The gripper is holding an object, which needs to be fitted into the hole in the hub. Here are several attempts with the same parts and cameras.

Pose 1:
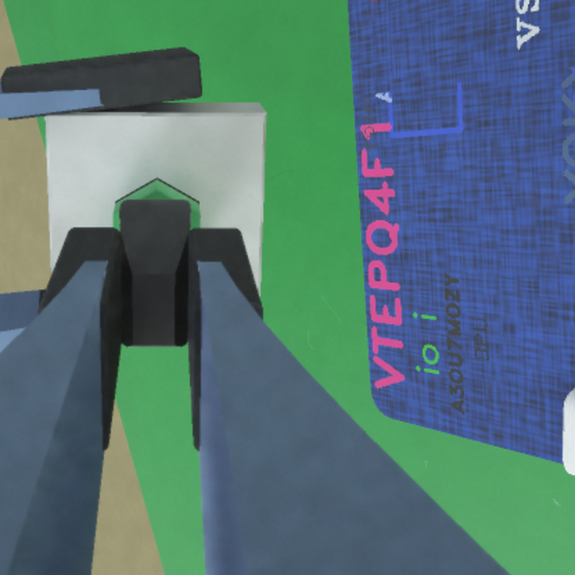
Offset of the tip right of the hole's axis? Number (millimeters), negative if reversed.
0
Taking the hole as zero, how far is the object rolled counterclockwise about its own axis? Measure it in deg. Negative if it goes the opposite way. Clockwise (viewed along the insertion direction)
0
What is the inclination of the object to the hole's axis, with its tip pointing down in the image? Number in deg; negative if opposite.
0
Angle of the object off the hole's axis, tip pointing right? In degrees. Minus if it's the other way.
0
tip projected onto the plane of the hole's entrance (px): [157, 225]
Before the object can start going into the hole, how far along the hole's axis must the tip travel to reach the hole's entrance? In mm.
Can't tell exactly from nearly end-on: roughly 0 to 14 mm. A look from the side would help.

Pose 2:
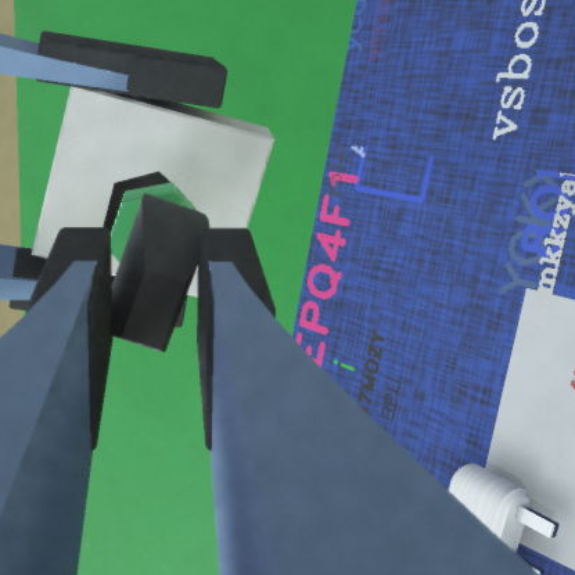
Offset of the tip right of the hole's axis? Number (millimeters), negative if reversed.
2
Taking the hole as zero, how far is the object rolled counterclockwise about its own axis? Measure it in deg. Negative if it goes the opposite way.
-4
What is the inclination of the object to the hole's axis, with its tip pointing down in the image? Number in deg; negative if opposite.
0
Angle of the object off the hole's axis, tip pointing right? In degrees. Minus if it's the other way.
0
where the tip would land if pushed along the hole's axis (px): [157, 213]
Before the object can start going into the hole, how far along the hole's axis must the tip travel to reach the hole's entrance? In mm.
Can't tell exactly from nearly end-on: roughly 3 to 24 mm. A look from the side would help.

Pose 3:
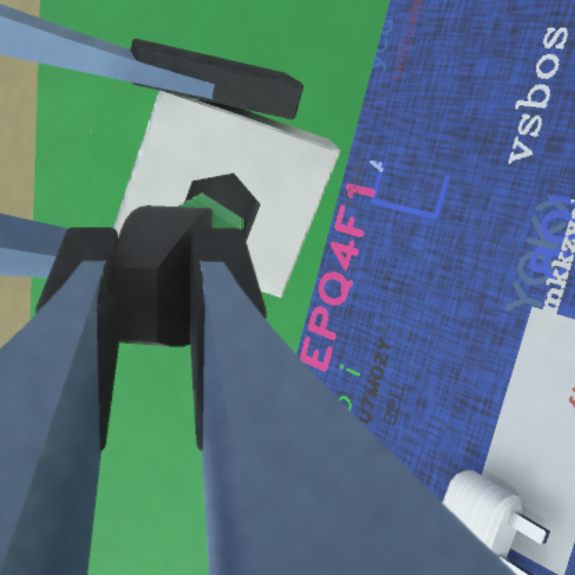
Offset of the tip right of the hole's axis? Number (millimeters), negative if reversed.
-5
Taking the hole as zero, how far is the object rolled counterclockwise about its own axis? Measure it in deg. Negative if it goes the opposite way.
19
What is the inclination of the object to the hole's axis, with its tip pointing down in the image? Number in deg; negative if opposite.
4
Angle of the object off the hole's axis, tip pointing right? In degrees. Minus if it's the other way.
13
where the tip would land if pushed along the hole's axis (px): [198, 204]
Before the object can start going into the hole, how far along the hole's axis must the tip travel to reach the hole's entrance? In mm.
Can't tell exactly from nearly end-on: roughly 24 to 47 mm. A look from the side would help.

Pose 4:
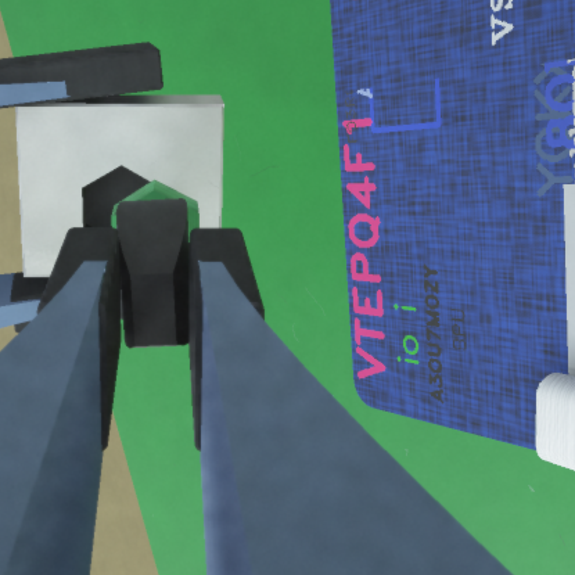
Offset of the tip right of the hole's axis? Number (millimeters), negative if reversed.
7
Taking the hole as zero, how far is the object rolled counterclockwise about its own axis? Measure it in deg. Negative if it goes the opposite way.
3
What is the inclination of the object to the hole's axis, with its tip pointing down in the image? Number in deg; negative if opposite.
0
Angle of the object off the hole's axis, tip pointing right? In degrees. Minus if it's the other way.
0
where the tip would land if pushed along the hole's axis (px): [157, 211]
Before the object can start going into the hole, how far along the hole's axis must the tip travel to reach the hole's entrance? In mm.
Can't tell exactly from nearly end-on: roughly 5 to 27 mm. A look from the side would help.

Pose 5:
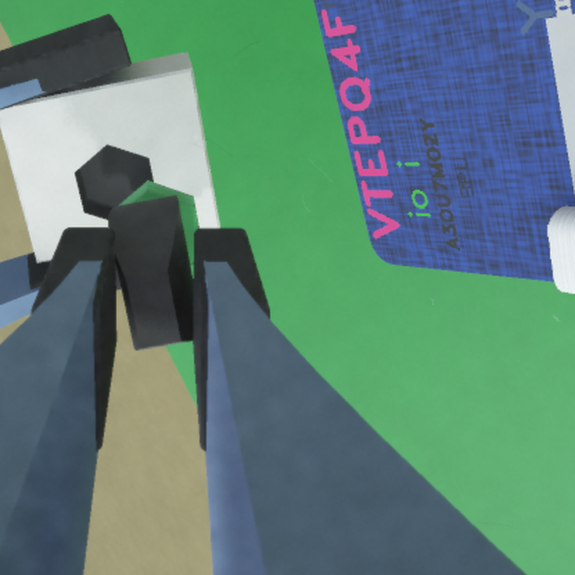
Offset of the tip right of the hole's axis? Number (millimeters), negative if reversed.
8
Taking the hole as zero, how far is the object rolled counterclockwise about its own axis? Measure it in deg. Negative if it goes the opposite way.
0
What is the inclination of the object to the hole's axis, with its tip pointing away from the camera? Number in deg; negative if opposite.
8
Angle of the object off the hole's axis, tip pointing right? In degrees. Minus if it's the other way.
3
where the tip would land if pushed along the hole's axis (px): [152, 184]
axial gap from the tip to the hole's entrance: 24 mm

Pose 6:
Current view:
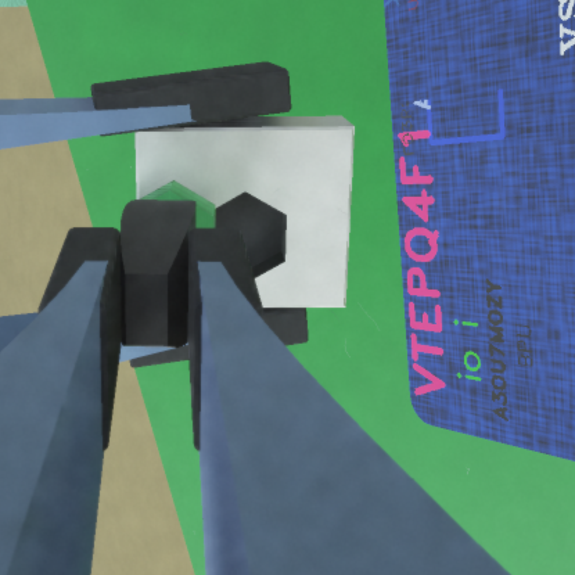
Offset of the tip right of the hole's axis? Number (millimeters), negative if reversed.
-14
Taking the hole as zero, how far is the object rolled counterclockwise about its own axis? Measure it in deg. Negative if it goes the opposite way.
-1
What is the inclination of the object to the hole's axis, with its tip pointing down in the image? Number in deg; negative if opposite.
0
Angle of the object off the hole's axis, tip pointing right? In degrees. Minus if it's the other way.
4
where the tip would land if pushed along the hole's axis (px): [174, 225]
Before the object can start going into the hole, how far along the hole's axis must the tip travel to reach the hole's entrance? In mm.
Can't tell exactly from nearly end-on: roughly 0 to 15 mm. A look from the side would help.

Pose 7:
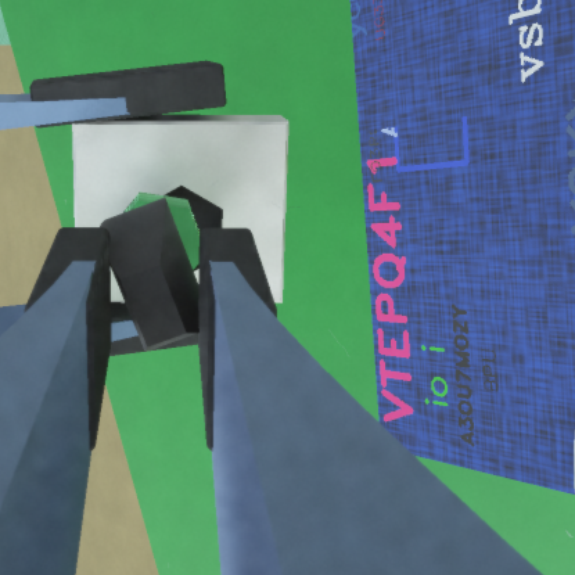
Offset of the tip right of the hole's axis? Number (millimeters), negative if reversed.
-5
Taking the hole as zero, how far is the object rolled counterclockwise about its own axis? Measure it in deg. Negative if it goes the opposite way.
21
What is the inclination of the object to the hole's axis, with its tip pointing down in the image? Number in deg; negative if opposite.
0
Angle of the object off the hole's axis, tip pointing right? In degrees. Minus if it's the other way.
0
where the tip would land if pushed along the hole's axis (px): [157, 232]
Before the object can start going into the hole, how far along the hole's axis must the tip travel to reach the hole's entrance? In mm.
Can't tell exactly from nearly end-on: roughly 0 to 17 mm. A look from the side would help.

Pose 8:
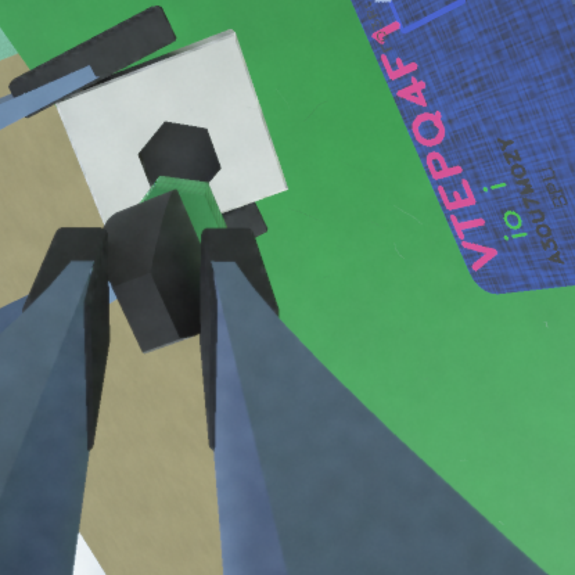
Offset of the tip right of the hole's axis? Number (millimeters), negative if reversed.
0
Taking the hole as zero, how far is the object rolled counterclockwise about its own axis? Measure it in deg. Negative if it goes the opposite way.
3
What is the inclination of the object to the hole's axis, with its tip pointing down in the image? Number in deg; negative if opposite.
-2
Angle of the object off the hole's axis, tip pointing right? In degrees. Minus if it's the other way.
6
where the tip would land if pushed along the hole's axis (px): [178, 186]
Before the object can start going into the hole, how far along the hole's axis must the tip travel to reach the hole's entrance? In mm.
Can't tell exactly from nearly end-on: roughly 23 to 46 mm. A look from the side would help.
